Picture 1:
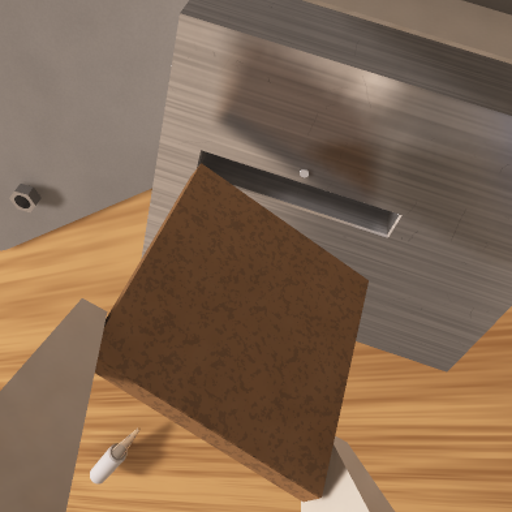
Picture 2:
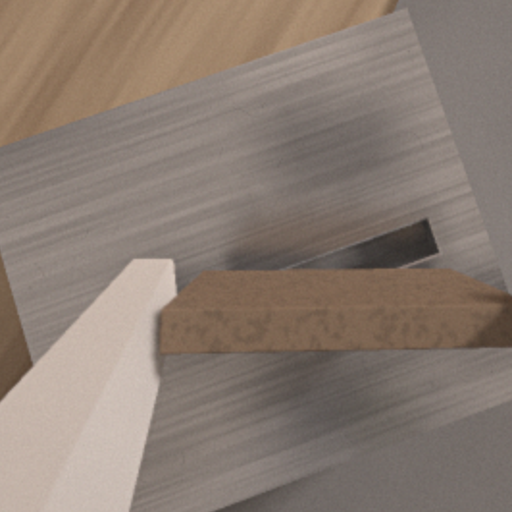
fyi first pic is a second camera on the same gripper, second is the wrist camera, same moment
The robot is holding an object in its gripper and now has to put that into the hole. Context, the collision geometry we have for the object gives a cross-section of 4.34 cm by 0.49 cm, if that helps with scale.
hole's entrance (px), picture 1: (295, 194)
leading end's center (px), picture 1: (280, 228)
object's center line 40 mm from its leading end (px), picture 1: (217, 393)
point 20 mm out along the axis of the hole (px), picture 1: (280, 257)
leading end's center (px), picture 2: (328, 283)
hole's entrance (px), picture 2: (322, 276)
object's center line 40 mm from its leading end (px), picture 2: (345, 319)
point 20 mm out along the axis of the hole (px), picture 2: (320, 297)
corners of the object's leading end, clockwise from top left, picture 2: (203, 270), (449, 268), (450, 296), (202, 300)
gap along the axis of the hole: 11.6 mm
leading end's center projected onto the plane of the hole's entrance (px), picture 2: (328, 272)
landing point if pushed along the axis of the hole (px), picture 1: (289, 193)

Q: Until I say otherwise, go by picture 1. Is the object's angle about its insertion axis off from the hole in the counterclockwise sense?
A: No.

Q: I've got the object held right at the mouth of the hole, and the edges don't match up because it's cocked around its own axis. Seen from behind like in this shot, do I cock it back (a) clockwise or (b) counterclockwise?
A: b

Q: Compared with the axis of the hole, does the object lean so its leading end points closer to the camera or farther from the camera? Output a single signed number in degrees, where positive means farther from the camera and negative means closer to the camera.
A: -2

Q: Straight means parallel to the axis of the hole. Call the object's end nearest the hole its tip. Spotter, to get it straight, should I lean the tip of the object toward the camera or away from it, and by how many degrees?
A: Away from the camera, 2°

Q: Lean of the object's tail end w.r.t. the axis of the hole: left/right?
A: left

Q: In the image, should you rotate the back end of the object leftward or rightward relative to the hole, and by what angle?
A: Rightward, 5°
